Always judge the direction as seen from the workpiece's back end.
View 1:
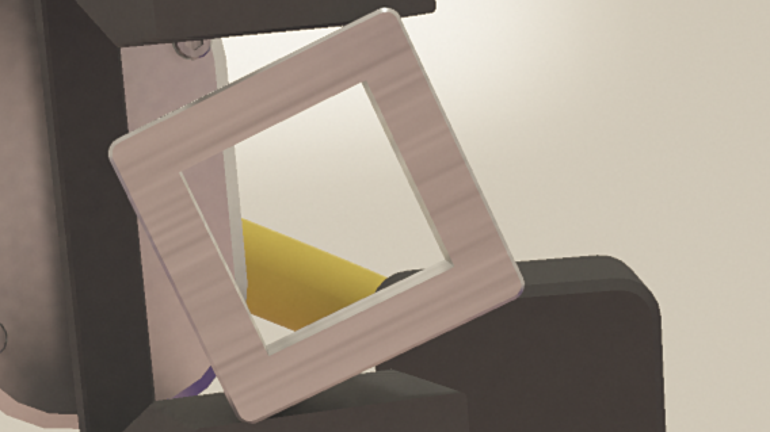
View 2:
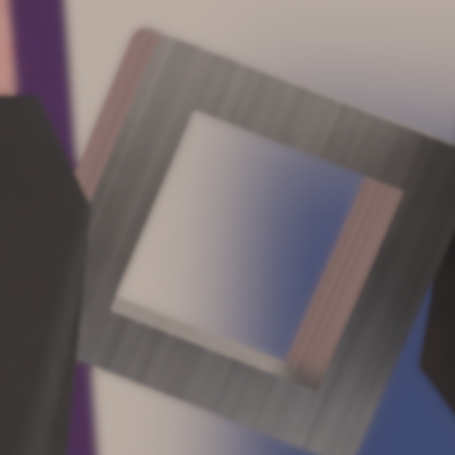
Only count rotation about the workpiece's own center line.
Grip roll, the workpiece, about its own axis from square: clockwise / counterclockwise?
Clockwise
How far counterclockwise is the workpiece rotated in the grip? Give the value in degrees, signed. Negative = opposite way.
-21
